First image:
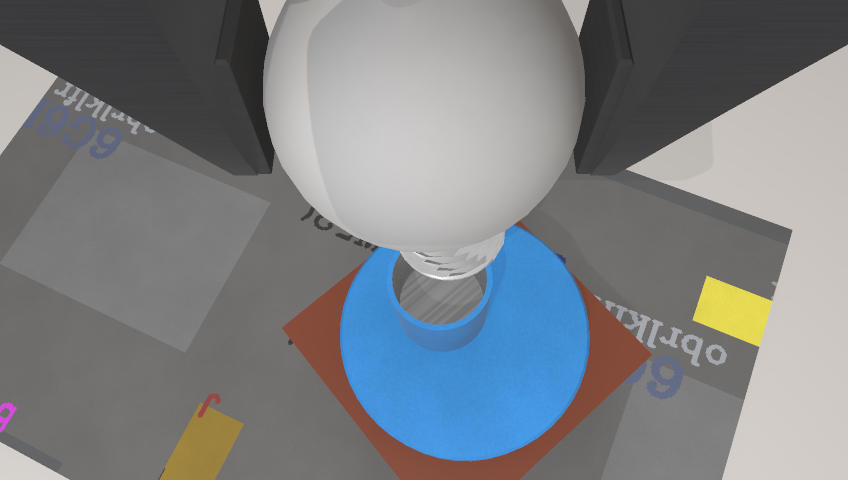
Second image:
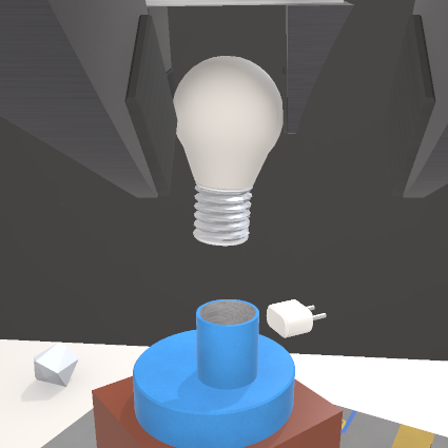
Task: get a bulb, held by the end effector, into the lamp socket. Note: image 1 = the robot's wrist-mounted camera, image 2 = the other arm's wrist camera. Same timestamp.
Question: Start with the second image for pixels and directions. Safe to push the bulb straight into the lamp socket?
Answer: No. Swing the bulb's back end 3° left, pivoting on its lower end. Shift the bulb 3.4 mm right. Then push it straight in.
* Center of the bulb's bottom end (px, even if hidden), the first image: (449, 229)
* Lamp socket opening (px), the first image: (439, 278)
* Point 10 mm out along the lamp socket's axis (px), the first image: (438, 267)
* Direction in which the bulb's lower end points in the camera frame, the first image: [0.11, 0.35, 0.93]
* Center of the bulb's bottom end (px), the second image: (220, 237)
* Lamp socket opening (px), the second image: (227, 312)
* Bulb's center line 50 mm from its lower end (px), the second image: (227, 126)
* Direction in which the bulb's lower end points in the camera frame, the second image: [-0.09, 0.93, 0.34]
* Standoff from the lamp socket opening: 38.1 mm
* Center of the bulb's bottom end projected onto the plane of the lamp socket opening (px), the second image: (220, 312)
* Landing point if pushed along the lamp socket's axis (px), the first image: (451, 276)
